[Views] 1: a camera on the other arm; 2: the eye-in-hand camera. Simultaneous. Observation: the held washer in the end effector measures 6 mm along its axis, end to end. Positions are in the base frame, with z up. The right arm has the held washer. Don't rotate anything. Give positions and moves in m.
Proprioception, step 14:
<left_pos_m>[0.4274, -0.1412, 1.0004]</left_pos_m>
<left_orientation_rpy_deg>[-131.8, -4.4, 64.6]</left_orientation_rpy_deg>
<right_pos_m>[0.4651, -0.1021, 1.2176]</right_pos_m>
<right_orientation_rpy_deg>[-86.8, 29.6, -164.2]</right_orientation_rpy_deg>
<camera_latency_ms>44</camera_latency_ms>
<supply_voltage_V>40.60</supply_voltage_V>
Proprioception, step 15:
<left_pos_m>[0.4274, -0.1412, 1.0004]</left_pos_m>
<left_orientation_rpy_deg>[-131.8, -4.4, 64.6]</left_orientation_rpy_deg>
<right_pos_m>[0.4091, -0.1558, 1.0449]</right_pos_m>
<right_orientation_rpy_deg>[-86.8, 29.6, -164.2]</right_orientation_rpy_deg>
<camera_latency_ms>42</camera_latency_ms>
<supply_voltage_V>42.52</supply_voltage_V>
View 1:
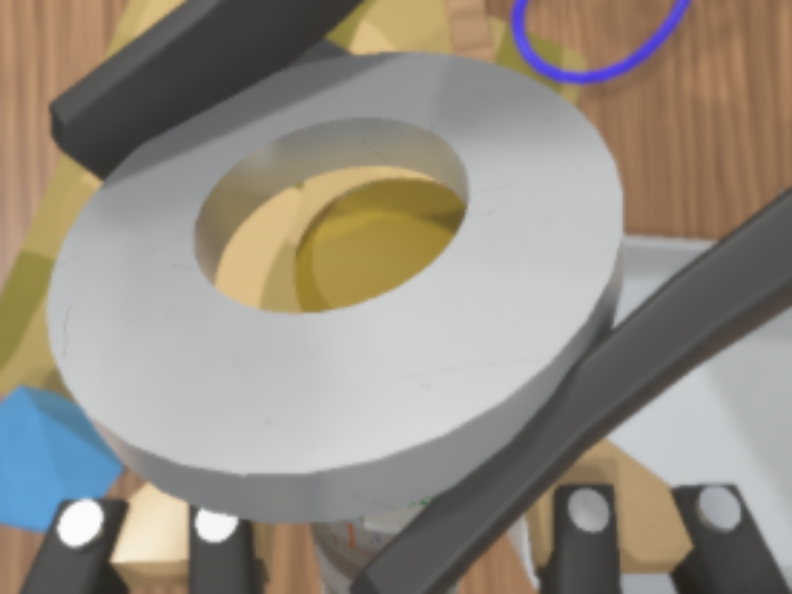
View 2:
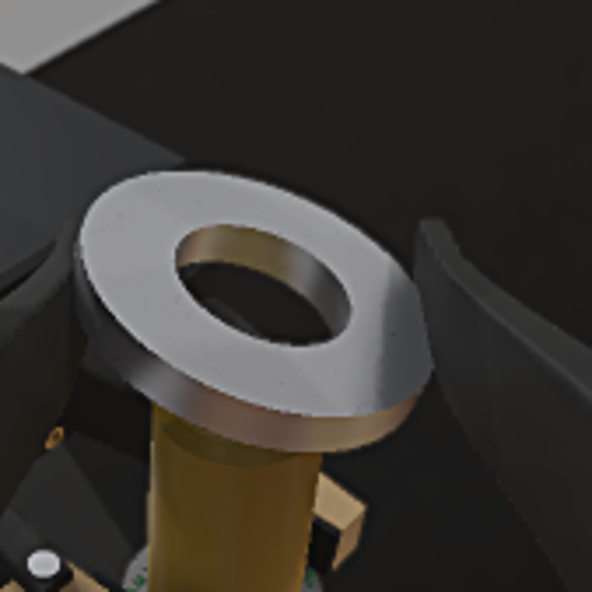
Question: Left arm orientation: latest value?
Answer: [-131.8, -4.4, 64.6]
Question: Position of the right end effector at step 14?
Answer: [0.4651, -0.1021, 1.2176]
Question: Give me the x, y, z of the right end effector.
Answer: [0.4091, -0.1558, 1.0449]
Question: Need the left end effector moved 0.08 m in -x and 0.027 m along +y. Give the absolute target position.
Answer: [0.3474, -0.1142, 1.0004]
